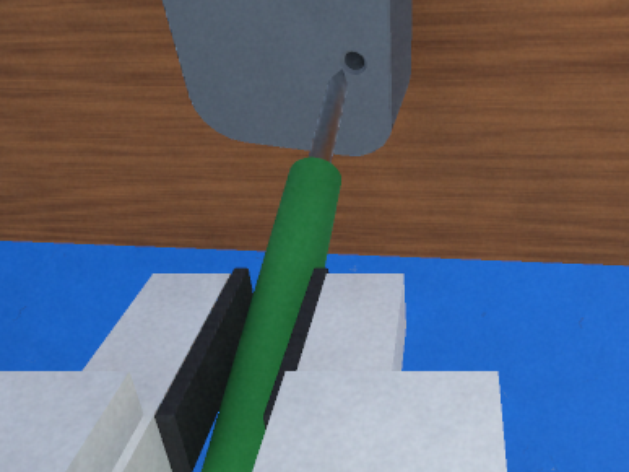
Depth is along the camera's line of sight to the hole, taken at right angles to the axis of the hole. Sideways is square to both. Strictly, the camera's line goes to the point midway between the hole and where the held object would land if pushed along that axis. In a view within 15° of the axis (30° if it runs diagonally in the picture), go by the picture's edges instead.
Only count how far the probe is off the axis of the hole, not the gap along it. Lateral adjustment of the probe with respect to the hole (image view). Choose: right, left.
Right
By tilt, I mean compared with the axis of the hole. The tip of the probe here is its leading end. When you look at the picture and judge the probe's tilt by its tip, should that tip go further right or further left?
The tip should go further right.
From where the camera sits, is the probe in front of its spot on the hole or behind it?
in front
